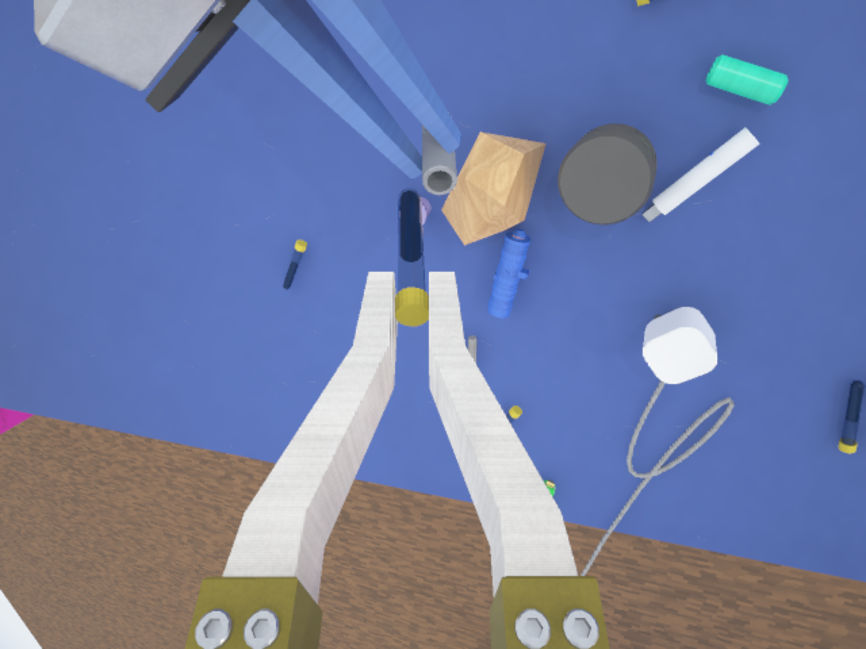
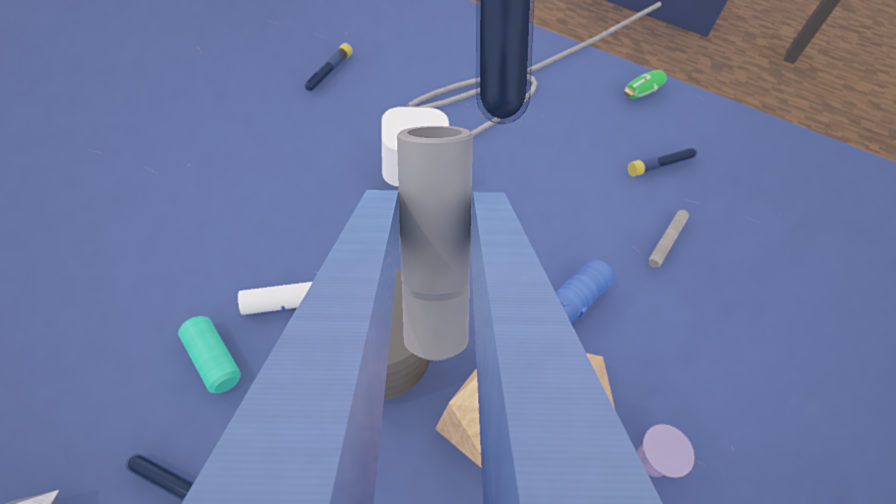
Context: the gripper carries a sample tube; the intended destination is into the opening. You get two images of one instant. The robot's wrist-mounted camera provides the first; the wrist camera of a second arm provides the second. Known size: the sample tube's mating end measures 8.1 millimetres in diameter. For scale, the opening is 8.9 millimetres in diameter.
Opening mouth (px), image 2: (434, 132)
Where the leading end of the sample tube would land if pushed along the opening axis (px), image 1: (409, 189)
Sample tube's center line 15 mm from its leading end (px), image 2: (504, 14)
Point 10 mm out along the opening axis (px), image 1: (440, 199)
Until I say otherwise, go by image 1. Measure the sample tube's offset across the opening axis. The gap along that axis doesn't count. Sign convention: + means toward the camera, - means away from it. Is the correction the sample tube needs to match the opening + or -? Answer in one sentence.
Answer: The correction is +.
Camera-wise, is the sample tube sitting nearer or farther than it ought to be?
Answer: farther
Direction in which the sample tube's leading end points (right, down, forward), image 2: [0.02, 0.92, 0.39]
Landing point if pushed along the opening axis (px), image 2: (501, 138)
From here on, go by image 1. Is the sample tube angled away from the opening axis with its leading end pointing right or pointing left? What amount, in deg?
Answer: Left, 1.4°
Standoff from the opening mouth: 2.2 mm
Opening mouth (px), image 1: (439, 181)
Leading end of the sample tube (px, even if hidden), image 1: (409, 193)
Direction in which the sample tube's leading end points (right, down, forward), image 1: [-0.04, -0.77, 0.63]
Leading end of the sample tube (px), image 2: (502, 123)
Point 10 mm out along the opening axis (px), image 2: (434, 66)
